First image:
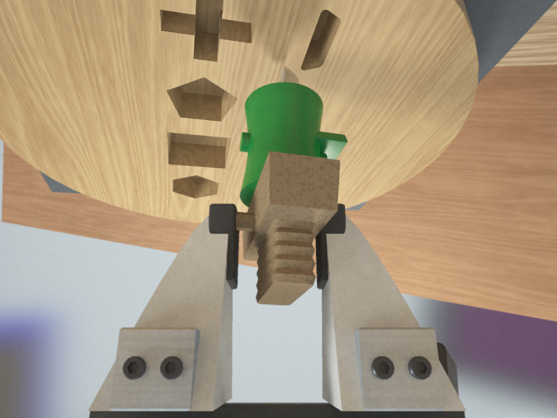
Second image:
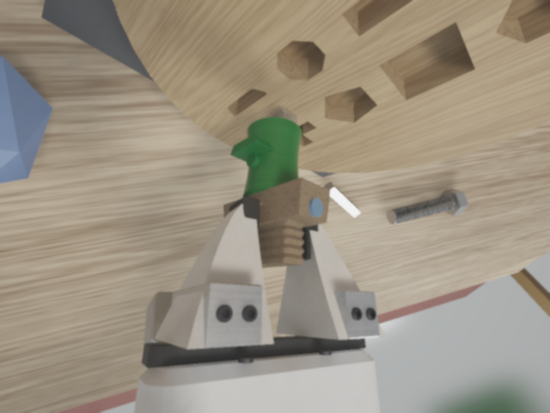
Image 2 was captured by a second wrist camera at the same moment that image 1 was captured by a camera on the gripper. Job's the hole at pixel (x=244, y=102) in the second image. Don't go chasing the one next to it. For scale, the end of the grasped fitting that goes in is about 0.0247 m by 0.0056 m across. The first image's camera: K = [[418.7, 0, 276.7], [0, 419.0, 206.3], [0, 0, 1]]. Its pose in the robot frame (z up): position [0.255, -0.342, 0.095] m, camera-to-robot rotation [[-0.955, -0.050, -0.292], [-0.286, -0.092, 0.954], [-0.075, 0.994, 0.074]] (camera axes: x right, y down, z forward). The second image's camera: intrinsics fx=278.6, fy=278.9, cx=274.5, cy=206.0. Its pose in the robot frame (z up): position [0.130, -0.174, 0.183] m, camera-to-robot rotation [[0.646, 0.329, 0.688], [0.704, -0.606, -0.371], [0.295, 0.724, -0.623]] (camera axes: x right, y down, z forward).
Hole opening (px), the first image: (320,43)
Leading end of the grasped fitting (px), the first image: (284,78)
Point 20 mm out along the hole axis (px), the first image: (325,90)
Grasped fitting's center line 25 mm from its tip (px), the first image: (283,137)
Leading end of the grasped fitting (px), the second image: (274,110)
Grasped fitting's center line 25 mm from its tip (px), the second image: (273,154)
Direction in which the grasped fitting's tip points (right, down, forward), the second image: [0.02, -0.95, 0.31]
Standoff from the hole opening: 5.6 mm
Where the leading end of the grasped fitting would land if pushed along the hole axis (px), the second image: (275,101)
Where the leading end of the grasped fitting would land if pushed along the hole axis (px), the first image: (283,66)
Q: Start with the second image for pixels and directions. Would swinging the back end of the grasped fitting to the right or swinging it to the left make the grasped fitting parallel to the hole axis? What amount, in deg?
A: 2° left
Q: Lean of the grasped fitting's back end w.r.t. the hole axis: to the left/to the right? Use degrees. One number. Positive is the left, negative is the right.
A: -2
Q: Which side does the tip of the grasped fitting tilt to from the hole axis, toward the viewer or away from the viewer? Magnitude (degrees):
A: 1° toward
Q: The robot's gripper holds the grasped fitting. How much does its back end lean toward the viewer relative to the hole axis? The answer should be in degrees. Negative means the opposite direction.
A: -1
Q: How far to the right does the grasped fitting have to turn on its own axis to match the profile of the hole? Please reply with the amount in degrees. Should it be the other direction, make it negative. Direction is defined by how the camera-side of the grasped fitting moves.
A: 0
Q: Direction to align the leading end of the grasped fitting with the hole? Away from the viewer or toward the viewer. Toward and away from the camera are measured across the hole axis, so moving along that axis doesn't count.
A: Away
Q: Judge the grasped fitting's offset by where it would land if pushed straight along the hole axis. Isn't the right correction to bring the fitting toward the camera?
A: No
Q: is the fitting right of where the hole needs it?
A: yes
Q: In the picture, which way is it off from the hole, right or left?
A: right
